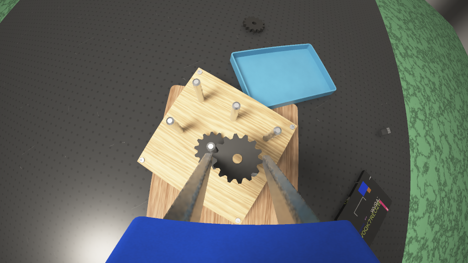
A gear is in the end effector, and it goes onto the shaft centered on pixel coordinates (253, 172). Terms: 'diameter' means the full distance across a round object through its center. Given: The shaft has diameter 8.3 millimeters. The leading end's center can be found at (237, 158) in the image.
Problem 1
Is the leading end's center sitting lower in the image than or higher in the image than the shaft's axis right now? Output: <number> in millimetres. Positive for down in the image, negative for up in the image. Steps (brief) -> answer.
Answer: Leading end at (237, 158), shaft at (253, 172)
Gap along the axis ≈ 2.9 mm
Pushed straight on, it lands at (237, 158)
Its miss has a component of 13.8 px up in the image
Scale that way ≈ 1.07 px/mm
Offset = 13.8 / 1.07 = 12.9 mm
=> -12.9
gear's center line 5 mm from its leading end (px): (237, 158)
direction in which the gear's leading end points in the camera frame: [-0.02, 0.12, 0.99]
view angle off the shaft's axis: 9°
